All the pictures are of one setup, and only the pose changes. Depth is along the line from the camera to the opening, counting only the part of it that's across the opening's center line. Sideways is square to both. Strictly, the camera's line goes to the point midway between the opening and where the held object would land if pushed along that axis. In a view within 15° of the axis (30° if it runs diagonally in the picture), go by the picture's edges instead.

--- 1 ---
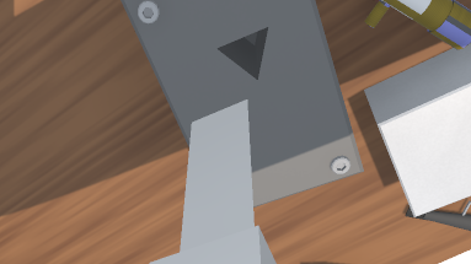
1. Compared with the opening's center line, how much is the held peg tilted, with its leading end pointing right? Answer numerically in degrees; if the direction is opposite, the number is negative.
0
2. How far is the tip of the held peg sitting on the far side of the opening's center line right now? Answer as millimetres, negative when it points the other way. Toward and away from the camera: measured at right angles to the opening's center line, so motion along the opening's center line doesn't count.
-0.9
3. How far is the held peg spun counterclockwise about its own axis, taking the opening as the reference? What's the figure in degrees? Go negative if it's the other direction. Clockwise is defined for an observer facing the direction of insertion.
+2

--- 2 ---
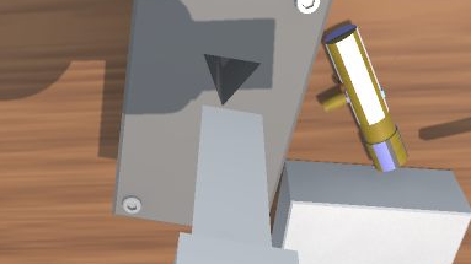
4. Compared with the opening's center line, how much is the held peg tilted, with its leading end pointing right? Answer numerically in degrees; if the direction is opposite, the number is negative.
0
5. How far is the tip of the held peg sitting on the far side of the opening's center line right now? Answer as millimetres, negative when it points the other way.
-0.2
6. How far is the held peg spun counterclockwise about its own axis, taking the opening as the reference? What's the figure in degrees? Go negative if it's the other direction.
0

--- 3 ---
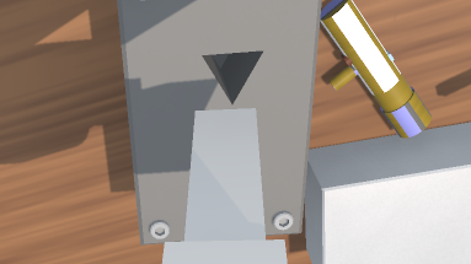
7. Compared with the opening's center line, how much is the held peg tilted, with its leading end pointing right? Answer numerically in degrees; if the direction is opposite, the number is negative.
+7
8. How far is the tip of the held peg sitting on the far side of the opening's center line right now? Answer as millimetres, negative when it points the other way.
+3.2
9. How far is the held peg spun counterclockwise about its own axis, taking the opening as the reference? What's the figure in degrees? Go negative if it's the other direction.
+1

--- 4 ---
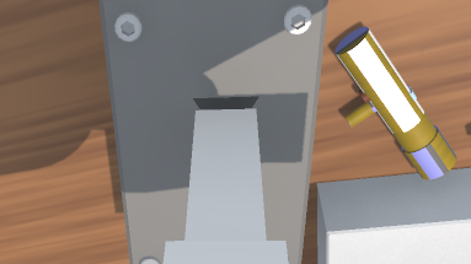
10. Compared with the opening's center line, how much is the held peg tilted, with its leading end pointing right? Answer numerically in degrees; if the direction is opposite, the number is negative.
0
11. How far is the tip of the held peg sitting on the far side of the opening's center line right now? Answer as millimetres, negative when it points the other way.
0.0
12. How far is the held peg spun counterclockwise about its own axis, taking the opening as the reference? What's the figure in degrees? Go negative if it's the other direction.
0

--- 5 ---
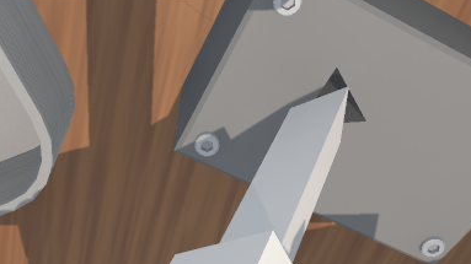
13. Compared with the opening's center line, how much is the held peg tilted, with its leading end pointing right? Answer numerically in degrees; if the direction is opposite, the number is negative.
+19
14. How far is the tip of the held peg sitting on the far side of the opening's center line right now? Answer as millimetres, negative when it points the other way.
-1.9
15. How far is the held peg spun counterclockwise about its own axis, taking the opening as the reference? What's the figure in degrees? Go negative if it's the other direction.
-33

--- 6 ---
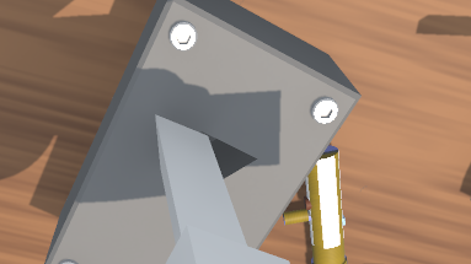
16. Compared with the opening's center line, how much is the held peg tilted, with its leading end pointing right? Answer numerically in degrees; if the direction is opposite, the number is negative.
-6
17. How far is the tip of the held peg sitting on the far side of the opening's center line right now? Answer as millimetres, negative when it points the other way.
-6.0
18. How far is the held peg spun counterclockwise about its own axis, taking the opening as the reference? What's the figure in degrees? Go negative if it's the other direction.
+2

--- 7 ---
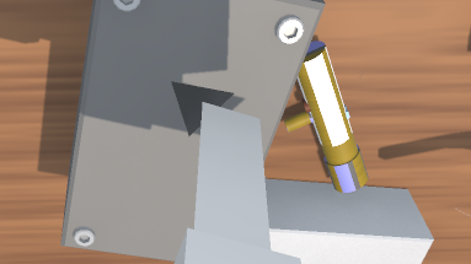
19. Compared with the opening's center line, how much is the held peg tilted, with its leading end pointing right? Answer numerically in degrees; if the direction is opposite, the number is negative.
+6
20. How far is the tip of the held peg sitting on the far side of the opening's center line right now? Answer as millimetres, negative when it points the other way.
+2.0
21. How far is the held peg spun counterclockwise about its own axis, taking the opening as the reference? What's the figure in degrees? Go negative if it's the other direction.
-3

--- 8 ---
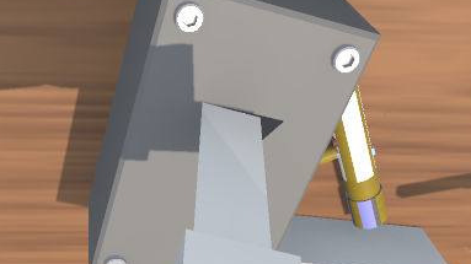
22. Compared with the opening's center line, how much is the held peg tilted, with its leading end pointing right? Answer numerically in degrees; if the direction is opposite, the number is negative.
+9
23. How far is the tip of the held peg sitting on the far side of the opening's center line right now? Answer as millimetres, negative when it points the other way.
-3.8
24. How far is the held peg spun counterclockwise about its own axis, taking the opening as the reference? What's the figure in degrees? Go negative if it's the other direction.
+2
